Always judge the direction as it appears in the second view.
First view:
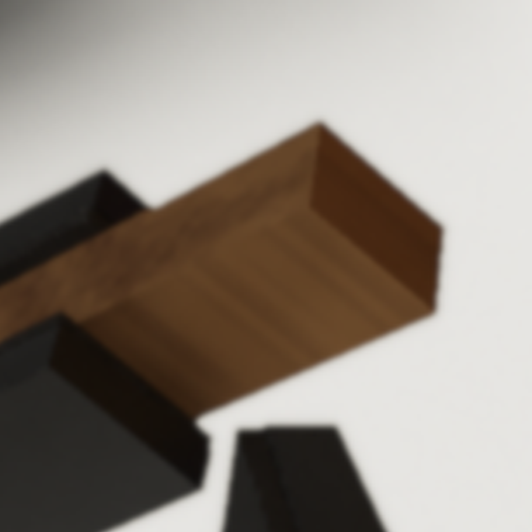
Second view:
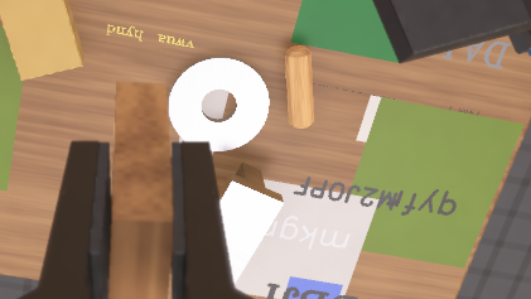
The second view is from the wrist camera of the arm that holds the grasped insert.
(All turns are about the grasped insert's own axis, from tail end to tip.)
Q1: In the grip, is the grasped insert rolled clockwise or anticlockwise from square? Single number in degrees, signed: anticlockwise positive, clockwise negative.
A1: -4
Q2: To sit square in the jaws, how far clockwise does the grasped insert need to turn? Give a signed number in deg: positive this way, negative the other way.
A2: -4
